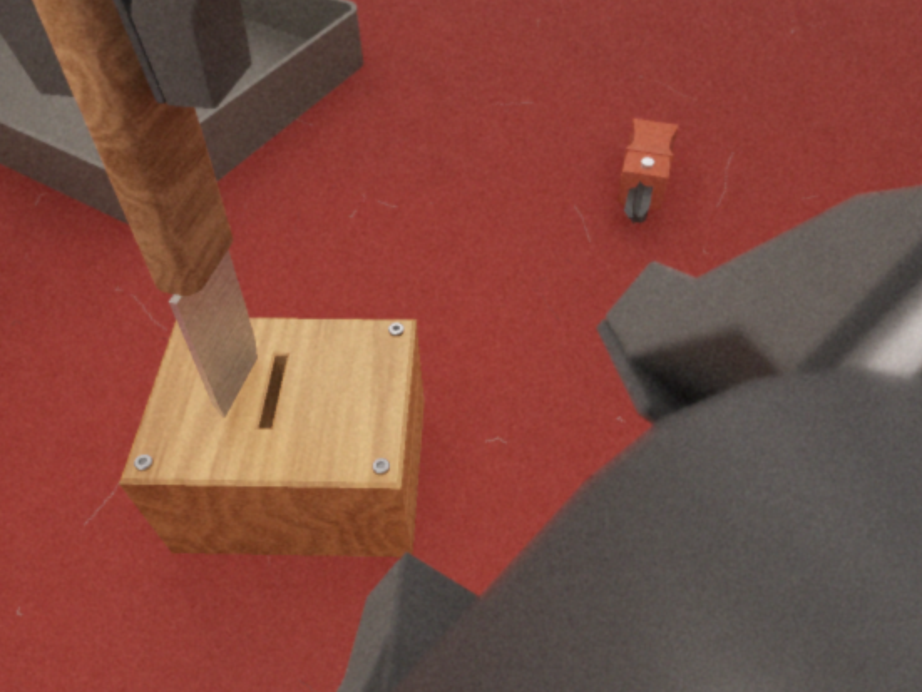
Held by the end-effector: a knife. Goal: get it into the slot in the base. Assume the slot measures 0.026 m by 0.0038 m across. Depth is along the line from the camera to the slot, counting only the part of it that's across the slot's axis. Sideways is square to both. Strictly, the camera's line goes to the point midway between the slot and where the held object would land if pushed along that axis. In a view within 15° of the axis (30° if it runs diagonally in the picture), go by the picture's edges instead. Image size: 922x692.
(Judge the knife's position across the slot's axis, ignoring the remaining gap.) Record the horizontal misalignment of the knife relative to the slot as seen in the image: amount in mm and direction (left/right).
8.1 mm left

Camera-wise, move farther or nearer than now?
Nearer

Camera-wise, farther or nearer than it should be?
Farther

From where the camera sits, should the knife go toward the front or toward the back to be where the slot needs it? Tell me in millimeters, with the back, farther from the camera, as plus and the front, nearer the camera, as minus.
-4.2 mm

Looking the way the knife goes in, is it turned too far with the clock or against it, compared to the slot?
With it

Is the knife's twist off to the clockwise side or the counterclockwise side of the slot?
clockwise

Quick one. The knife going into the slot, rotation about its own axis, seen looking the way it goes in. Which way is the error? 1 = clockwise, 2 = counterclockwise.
1

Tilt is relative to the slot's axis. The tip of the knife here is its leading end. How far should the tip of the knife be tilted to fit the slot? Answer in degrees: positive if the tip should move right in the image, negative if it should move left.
+2°
